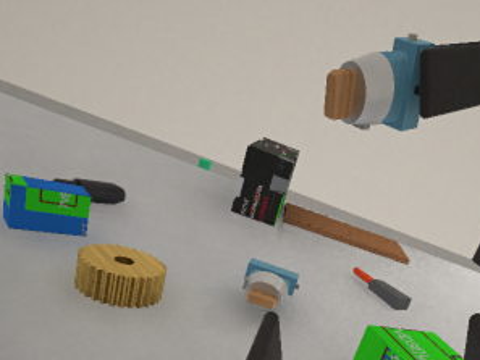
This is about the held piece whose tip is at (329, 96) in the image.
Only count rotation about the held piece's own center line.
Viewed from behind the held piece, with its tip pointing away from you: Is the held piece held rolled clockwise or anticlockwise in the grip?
anticlockwise
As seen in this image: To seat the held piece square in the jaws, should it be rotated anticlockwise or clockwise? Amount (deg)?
anticlockwise, 15.0 degrees
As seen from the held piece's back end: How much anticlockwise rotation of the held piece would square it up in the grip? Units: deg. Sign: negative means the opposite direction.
-15.0
